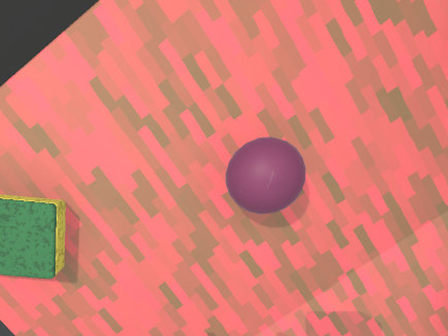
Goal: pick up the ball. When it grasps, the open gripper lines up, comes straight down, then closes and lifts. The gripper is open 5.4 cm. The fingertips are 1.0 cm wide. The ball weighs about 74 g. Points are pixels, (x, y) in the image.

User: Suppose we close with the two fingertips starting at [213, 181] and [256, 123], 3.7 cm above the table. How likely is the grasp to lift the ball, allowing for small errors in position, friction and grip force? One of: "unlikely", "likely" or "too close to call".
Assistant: unlikely
